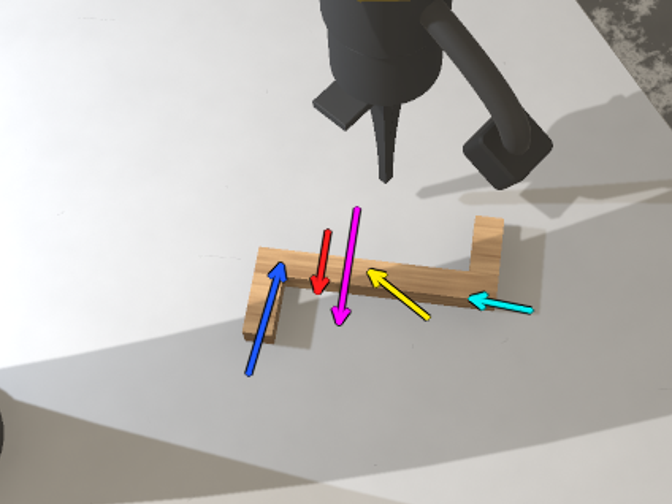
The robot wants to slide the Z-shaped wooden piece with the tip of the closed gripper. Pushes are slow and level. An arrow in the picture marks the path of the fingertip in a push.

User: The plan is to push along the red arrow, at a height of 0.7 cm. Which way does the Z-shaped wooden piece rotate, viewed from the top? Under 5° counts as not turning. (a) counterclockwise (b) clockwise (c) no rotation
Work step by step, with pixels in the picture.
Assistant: The push goes from (327, 231) to (317, 291).
In the picture, it goes mostly down.
The center of mass is at (376, 279).
The push's line passes left of the center of mass.
Pushing down, left of the center of mass, turns it counterclockwise.
Answer: a
